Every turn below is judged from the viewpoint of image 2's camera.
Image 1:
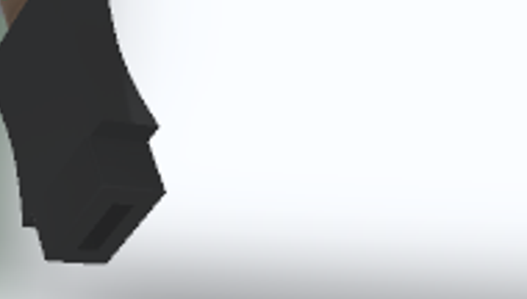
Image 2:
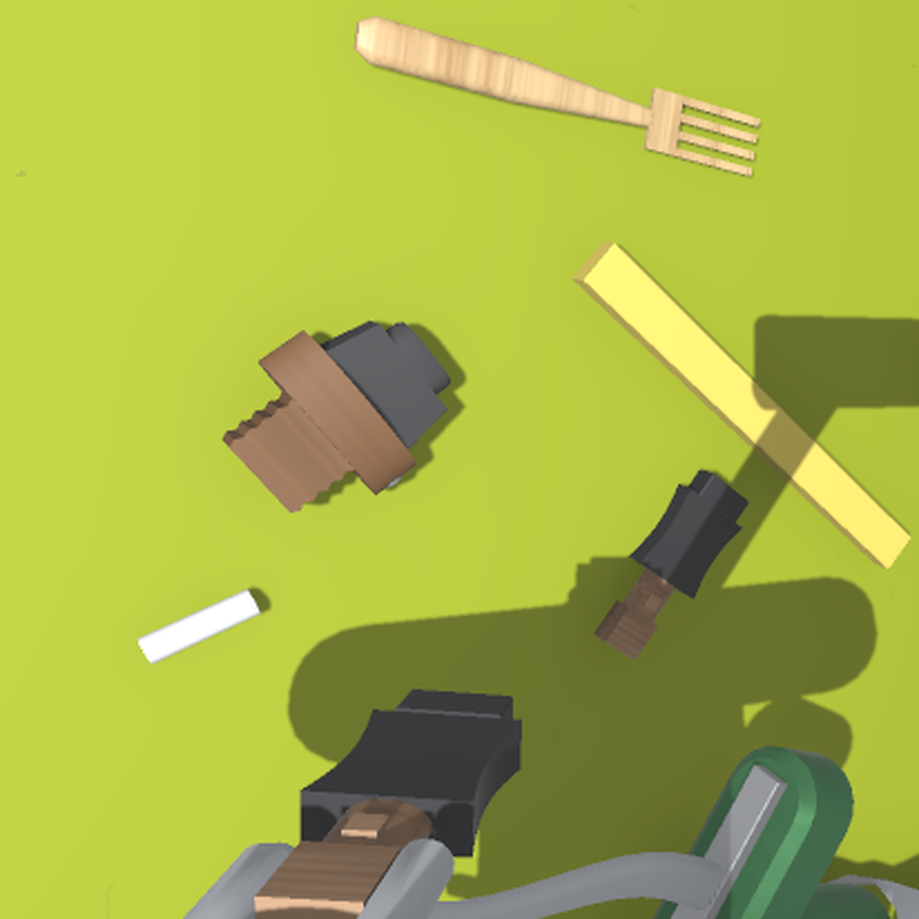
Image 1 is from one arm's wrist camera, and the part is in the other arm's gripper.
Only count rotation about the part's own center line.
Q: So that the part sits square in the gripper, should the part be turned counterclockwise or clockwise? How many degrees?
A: counterclockwise, 6 deg
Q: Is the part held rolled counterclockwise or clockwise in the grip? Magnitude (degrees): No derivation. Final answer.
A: clockwise, 6 deg
